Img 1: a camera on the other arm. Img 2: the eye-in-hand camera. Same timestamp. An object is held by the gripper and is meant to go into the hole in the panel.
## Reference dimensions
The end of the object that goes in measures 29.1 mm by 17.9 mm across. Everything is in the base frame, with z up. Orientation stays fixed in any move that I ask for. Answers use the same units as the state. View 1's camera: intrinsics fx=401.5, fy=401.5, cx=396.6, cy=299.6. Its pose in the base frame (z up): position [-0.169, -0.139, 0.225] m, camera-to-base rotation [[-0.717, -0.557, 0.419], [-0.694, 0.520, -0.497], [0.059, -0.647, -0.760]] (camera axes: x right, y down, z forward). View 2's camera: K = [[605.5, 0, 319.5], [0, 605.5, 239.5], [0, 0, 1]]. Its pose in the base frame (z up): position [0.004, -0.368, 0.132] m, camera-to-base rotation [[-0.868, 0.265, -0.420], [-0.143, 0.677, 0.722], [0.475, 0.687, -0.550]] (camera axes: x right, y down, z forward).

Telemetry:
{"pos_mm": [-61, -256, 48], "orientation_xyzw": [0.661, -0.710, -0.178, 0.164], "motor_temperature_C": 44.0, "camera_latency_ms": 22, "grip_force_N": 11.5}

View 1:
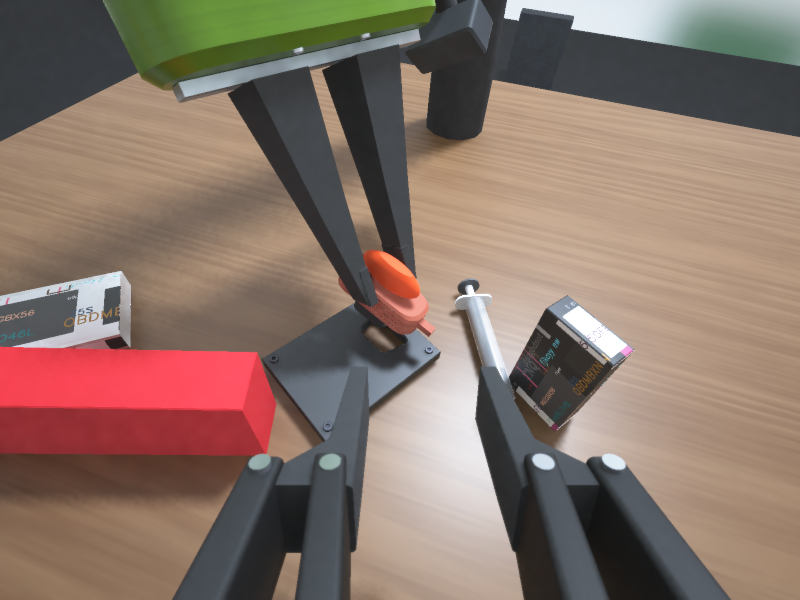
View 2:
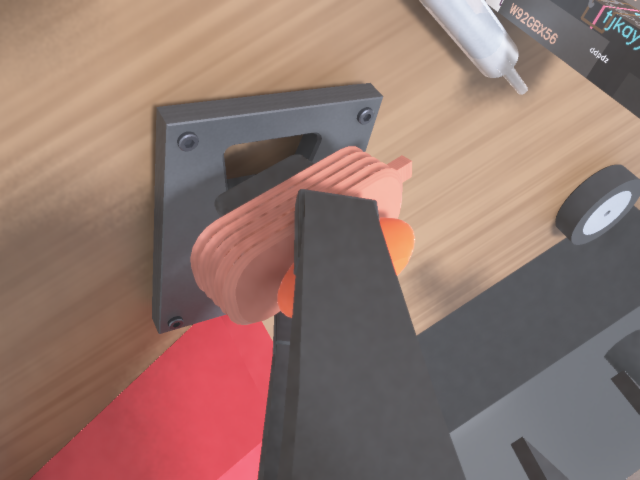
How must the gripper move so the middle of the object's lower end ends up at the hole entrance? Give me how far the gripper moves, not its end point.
[-9, 2, -13]
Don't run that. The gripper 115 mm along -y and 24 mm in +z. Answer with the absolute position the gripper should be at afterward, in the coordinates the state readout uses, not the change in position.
[-61, -371, 72]
